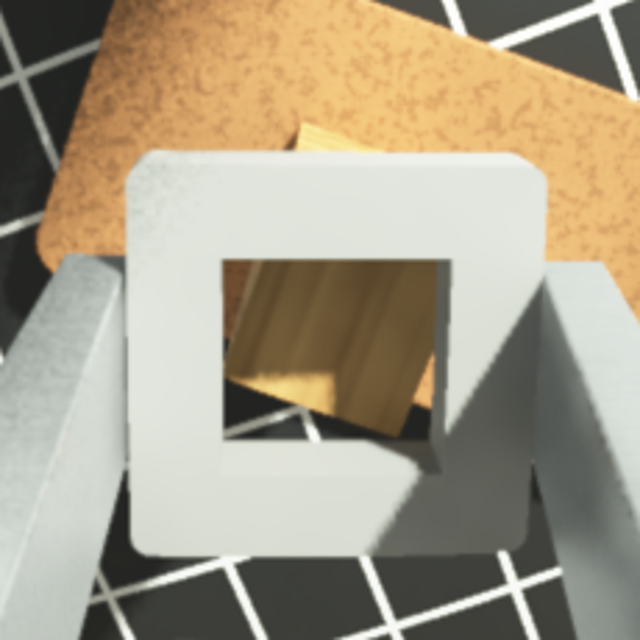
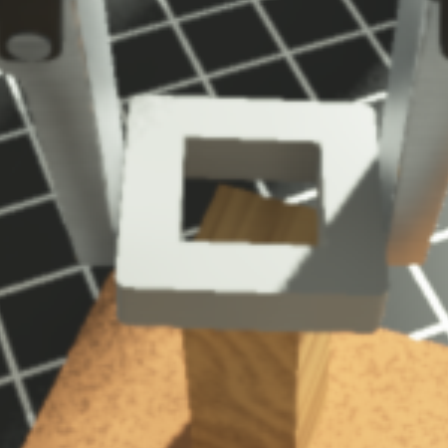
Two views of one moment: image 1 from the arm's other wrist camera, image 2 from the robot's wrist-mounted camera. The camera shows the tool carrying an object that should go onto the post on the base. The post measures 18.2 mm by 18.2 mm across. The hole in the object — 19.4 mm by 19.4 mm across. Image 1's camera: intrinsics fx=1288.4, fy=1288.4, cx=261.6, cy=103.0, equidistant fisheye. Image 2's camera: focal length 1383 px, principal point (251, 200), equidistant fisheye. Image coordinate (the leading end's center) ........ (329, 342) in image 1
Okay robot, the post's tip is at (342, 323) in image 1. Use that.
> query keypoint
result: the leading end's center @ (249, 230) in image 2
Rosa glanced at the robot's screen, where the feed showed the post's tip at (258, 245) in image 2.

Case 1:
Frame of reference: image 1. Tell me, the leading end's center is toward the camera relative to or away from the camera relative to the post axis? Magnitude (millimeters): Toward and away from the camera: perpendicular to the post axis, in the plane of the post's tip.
0.6 mm away

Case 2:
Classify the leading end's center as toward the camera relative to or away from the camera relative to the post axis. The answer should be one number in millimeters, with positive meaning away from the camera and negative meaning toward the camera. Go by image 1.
0.6

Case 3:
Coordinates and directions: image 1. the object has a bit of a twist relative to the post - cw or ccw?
ccw

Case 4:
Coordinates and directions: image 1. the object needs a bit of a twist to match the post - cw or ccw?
cw

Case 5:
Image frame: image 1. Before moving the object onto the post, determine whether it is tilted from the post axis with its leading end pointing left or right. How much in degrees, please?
4° left

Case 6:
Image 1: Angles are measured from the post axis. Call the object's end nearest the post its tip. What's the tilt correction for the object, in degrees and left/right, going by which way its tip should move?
4° right

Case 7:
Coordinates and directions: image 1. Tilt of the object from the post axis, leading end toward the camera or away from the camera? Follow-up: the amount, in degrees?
2° away

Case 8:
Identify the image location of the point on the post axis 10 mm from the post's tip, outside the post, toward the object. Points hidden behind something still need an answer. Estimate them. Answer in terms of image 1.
(342, 357)

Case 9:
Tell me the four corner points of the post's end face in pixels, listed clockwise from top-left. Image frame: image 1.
(284, 202), (467, 268), (397, 437), (220, 376)

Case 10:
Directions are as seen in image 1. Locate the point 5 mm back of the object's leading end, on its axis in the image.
(332, 358)

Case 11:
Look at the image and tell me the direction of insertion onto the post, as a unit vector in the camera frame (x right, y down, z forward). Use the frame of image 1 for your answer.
[0.06, -0.13, 0.99]

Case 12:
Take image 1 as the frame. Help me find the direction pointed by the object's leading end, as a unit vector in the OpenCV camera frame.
[-0.01, -0.09, 1.00]

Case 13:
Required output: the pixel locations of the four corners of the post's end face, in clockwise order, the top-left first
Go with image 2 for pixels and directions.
(220, 184), (337, 214), (299, 311), (175, 277)

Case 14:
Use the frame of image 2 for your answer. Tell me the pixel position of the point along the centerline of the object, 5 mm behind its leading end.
(251, 207)

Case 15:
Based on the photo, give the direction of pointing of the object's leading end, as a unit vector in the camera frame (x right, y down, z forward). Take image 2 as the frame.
[-0.06, 0.67, 0.74]

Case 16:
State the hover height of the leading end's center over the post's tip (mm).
4.1

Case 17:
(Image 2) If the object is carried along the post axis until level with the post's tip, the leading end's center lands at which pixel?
(249, 248)

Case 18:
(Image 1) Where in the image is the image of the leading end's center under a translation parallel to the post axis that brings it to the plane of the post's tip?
(329, 329)
